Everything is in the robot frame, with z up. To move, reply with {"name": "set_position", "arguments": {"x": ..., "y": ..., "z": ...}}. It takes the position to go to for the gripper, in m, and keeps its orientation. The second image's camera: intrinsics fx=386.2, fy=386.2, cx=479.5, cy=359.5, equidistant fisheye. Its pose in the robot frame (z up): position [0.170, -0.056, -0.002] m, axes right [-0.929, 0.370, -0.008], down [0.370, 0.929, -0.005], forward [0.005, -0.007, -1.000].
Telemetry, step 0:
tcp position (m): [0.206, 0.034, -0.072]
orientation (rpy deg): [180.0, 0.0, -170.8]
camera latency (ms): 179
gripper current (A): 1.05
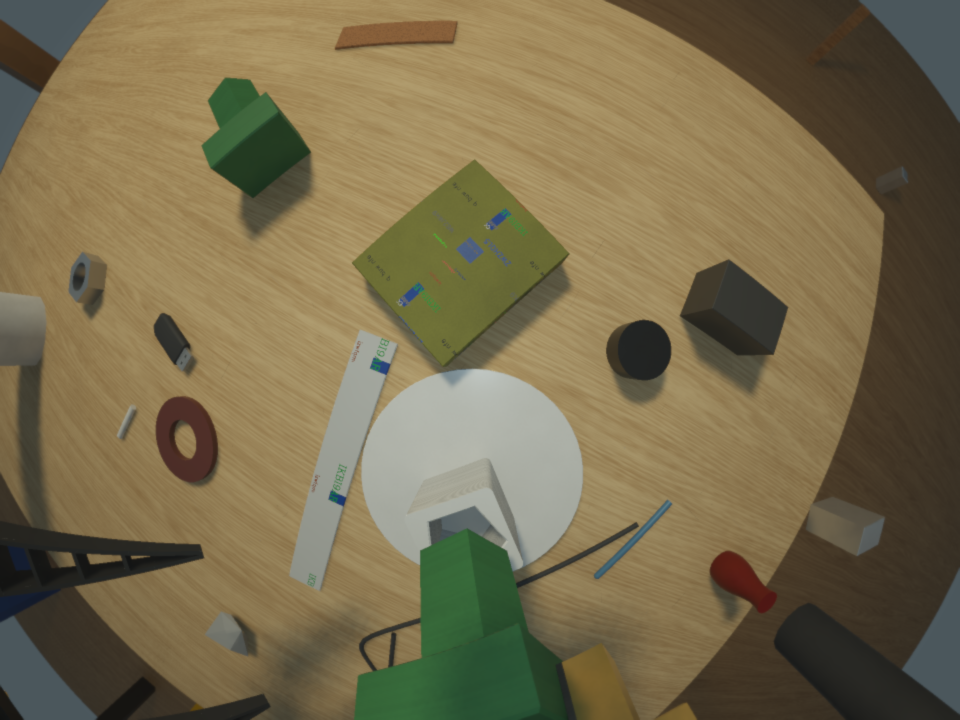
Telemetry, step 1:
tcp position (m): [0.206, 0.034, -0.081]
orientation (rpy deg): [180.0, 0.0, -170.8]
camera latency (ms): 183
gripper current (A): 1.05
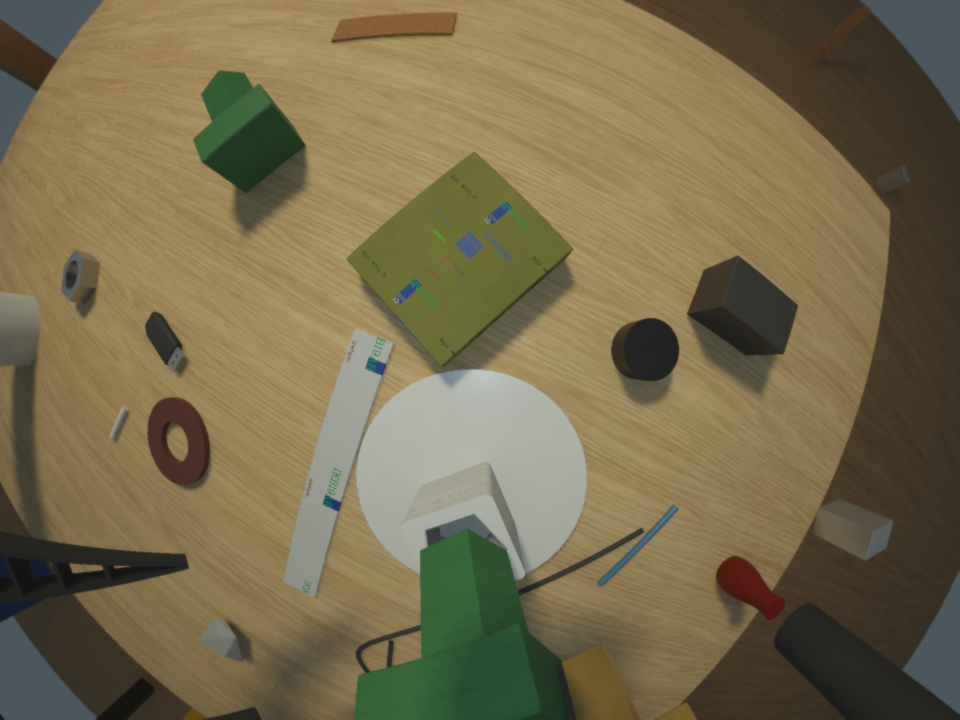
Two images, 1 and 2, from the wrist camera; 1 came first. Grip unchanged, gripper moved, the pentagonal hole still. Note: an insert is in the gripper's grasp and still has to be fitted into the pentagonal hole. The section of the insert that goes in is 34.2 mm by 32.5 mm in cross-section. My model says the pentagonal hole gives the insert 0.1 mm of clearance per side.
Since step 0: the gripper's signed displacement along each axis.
[0.000, 0.000, -0.009]
